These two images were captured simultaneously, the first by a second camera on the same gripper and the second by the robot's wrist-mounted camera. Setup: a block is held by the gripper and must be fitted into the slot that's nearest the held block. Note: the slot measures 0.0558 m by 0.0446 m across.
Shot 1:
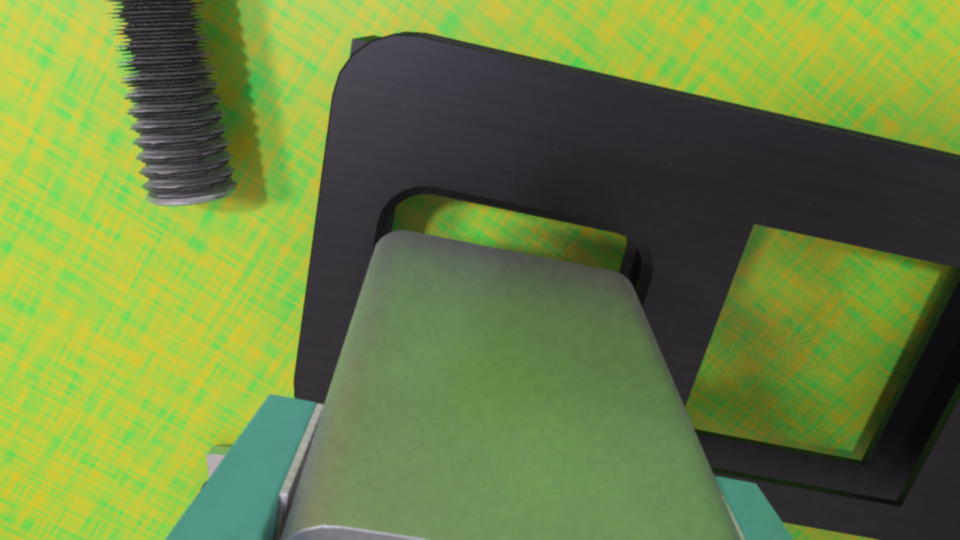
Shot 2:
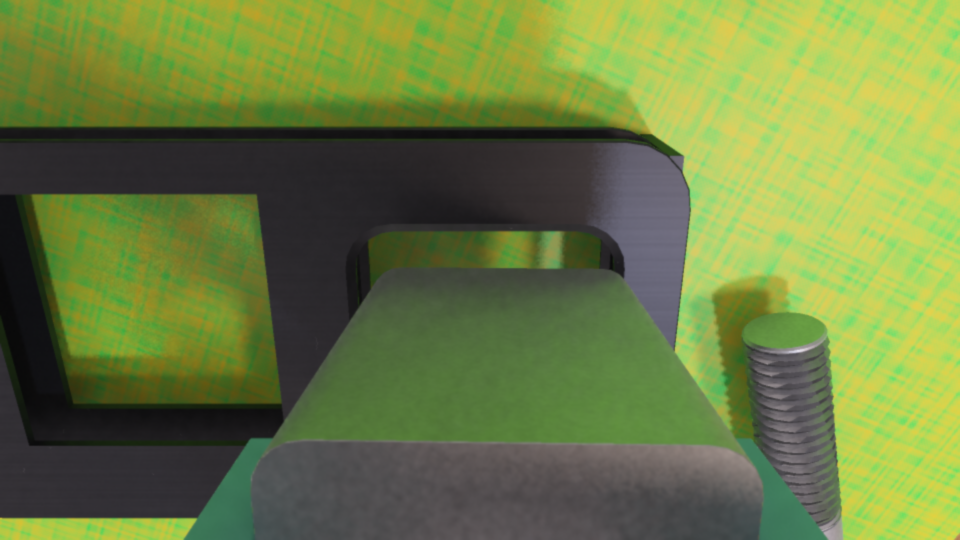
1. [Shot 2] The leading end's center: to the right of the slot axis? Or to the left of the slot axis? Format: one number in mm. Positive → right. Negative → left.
+3.0
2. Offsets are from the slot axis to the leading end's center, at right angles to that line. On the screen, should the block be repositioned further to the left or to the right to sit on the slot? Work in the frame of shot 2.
It should be repositioned further to the left.
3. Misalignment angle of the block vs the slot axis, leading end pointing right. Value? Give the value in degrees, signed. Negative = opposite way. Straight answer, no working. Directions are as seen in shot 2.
+1
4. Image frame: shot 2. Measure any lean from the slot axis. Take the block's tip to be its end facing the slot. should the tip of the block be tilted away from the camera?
no
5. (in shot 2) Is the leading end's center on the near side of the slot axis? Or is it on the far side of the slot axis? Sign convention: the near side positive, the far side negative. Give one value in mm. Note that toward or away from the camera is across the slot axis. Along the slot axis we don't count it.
-0.3
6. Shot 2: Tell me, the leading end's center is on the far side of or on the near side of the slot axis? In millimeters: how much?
Far side, 0.3 mm
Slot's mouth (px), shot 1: [501, 311]
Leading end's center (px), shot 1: [489, 338]
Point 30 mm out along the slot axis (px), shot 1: [506, 381]
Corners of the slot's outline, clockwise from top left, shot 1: [393, 187], [654, 242], [596, 419], [360, 375]
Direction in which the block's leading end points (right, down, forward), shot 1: [0.00, -0.46, 0.89]
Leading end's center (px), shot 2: [500, 362]
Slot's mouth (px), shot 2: [485, 329]
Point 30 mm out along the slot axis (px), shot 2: [486, 402]
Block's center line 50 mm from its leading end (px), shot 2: [502, 510]
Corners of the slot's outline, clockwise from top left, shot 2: [352, 233], [618, 233], [604, 415], [365, 415]
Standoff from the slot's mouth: 14.7 mm
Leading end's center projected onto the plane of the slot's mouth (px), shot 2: [498, 330]
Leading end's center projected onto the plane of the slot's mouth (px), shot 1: [488, 307]
